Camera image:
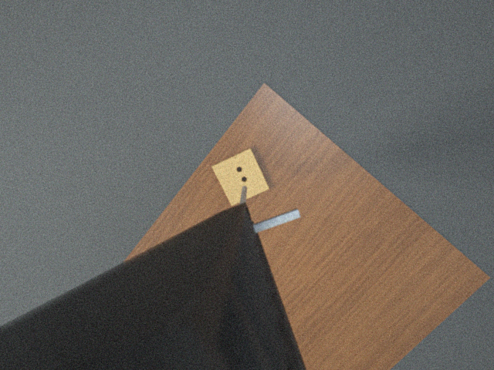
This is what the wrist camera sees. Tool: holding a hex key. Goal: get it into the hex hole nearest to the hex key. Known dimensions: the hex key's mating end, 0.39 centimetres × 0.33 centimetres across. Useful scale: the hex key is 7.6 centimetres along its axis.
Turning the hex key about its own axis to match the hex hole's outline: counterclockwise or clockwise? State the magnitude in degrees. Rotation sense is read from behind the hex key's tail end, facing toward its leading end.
Unclear from this view: probably between 25.0° clockwise and 20.0° counterclockwise. A closer look or another angle would help.
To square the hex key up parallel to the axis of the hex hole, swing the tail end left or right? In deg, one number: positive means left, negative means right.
-1.9
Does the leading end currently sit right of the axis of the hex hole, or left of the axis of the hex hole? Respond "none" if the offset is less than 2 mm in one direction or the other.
none
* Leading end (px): [244, 188]
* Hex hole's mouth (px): [244, 179]
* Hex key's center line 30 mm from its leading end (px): [242, 202]
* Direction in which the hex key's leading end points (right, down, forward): [0.02, -0.24, 0.97]
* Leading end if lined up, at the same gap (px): [244, 187]
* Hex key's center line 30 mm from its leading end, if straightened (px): [244, 201]
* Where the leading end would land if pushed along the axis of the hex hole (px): [244, 179]
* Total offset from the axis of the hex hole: 0.2 mm
